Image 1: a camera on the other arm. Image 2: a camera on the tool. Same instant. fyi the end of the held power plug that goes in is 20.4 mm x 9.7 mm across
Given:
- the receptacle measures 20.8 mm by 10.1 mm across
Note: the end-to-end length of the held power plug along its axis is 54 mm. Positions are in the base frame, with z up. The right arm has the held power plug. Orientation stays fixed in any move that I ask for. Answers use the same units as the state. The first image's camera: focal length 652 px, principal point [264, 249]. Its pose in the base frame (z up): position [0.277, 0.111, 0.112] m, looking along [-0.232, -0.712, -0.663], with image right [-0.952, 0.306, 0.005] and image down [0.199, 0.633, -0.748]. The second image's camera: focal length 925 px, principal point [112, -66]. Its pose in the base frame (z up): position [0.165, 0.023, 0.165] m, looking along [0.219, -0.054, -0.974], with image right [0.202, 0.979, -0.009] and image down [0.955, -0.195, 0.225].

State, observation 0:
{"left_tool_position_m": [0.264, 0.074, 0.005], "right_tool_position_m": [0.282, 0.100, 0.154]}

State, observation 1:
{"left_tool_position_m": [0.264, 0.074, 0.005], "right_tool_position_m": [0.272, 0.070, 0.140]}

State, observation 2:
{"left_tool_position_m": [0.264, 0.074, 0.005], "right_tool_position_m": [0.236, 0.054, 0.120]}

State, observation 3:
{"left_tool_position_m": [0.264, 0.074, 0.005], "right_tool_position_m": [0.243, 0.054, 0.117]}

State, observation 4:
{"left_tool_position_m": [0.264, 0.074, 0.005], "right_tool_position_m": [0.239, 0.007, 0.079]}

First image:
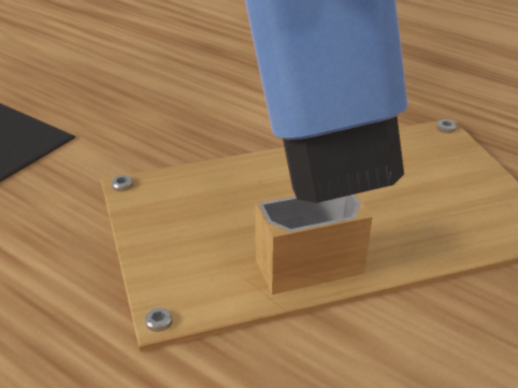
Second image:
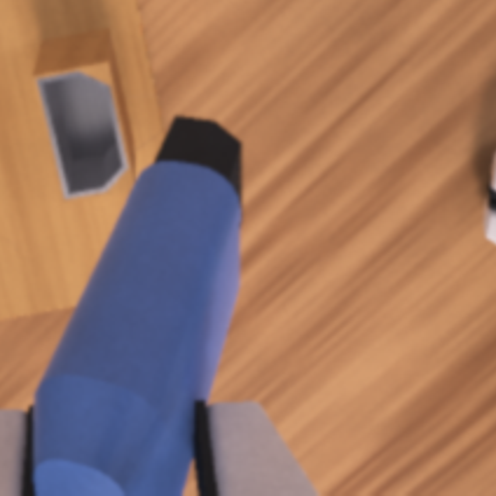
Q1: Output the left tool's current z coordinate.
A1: 0.005 m
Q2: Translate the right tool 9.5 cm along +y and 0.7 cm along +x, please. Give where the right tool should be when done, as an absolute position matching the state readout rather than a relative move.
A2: [0.246, 0.102, 0.079]
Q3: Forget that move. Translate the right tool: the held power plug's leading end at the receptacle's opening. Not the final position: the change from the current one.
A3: [-0.001, -0.019, -0.020]
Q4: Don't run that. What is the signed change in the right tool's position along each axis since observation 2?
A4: [0.003, -0.047, -0.041]
